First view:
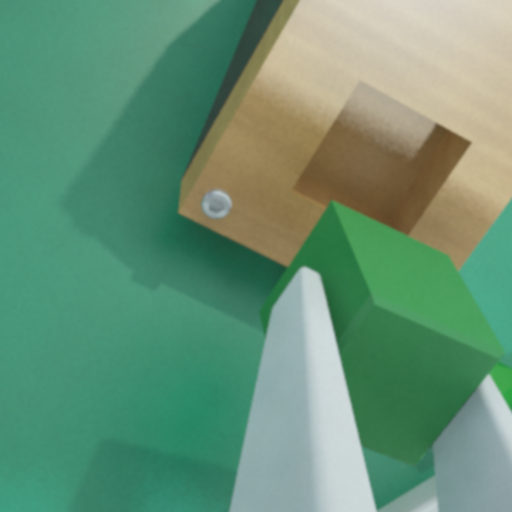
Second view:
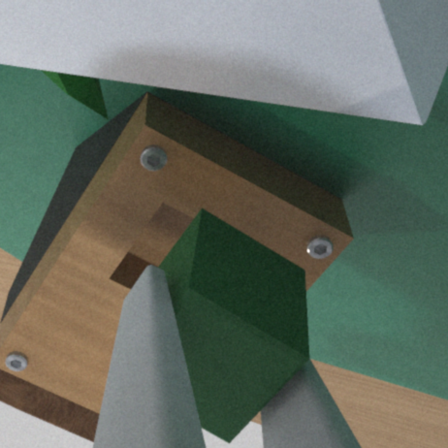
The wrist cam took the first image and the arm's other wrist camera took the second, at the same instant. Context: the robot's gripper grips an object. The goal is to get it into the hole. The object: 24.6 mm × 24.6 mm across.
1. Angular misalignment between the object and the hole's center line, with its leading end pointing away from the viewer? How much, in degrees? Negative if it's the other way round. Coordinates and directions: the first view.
-6

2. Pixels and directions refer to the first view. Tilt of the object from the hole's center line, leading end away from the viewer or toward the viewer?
Toward

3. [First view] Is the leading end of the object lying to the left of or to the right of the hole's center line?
Left

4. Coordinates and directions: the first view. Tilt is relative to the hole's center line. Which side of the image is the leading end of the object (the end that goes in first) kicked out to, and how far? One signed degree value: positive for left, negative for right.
4°

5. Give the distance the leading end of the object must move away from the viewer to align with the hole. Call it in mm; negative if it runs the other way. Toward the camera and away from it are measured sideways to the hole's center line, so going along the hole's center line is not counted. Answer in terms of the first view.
-10

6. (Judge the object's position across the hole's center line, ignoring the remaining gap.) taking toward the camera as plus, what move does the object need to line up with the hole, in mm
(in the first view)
+10 mm

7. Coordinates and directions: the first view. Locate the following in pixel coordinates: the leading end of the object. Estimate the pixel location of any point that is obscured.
(352, 280)

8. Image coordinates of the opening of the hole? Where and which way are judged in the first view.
(380, 166)

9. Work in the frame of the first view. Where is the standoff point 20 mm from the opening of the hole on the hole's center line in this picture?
(396, 207)

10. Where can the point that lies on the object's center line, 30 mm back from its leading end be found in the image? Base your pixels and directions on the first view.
(393, 382)

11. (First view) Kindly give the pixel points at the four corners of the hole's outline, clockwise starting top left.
(359, 79), (472, 142), (400, 247), (290, 191)

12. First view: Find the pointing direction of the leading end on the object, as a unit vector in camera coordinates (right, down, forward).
[-0.11, -0.50, 0.86]

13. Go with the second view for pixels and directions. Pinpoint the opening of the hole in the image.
(180, 265)

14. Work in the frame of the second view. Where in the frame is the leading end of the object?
(219, 279)

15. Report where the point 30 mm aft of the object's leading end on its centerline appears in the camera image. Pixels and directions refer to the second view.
(210, 367)

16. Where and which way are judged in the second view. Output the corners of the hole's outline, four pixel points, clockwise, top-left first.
(162, 202), (255, 250), (197, 322), (108, 278)

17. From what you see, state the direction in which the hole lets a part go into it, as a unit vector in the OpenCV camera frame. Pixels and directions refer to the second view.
[0.08, -0.57, 0.82]

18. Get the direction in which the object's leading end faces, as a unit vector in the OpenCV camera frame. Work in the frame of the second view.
[0.18, -0.51, 0.84]

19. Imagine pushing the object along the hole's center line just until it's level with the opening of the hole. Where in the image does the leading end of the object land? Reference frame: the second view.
(216, 220)

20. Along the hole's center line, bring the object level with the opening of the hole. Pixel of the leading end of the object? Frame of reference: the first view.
(339, 227)

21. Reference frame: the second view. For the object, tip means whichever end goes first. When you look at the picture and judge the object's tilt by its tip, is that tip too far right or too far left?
The tip is too far right.

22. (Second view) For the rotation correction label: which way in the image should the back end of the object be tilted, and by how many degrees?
Right, 5°

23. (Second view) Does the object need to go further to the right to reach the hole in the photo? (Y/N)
N
